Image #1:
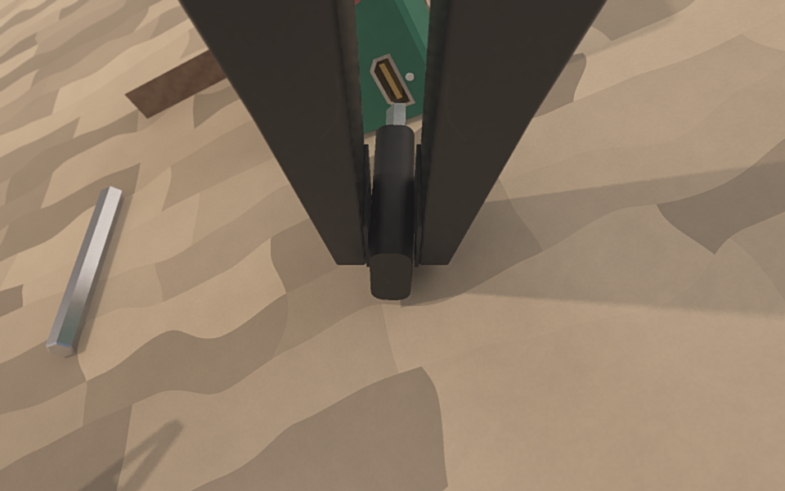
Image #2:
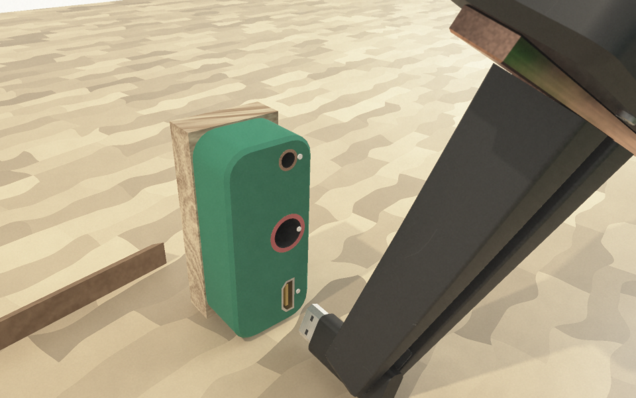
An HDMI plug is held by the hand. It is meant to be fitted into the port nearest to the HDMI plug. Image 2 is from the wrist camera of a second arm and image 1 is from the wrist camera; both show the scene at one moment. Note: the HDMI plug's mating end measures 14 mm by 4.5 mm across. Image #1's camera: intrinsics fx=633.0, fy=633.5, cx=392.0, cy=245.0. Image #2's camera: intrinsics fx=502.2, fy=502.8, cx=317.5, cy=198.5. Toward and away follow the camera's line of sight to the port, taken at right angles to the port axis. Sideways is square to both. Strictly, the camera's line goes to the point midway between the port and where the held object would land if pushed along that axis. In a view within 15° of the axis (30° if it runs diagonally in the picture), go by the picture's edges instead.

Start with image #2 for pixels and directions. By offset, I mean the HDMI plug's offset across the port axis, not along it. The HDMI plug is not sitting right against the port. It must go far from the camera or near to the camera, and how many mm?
Near to the camera, by 3 mm.
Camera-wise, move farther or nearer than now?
Nearer
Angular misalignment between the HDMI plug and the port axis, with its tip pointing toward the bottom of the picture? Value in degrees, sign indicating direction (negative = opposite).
-0.8
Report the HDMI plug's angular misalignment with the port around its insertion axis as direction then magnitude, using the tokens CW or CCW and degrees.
CW 24.3
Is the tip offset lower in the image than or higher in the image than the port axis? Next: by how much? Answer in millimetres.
Lower, 2 mm
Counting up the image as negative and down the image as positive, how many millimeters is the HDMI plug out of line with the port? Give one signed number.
+2 mm
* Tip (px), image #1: [396, 125]
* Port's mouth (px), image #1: [390, 83]
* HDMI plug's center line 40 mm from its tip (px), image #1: [391, 255]
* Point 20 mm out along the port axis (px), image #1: [389, 136]
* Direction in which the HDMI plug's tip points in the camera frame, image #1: [0.03, -0.78, 0.63]
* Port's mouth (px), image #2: [287, 295]
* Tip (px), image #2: [306, 318]
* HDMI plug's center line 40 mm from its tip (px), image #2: [378, 383]
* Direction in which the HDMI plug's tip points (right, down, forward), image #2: [-0.63, -0.40, 0.67]
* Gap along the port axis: 12 mm
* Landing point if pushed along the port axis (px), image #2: [287, 302]
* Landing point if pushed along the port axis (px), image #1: [396, 94]
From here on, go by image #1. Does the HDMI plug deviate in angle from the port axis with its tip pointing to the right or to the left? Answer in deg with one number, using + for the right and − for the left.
+0.8
